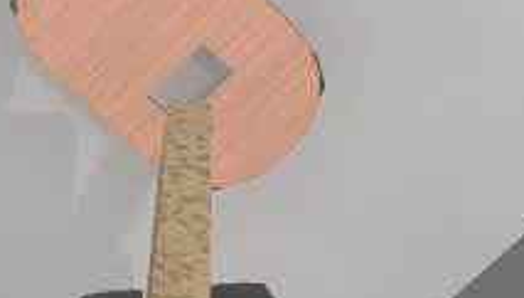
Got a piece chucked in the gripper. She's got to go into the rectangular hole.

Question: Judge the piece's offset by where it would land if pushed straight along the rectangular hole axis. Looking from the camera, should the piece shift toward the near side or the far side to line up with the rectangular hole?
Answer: Near side
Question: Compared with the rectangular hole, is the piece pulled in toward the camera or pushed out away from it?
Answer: Pushed out
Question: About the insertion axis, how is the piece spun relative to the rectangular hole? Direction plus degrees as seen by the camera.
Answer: CCW 36°
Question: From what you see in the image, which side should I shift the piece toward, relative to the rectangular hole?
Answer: The right
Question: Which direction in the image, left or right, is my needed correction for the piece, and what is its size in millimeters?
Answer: Right, 0.8 mm
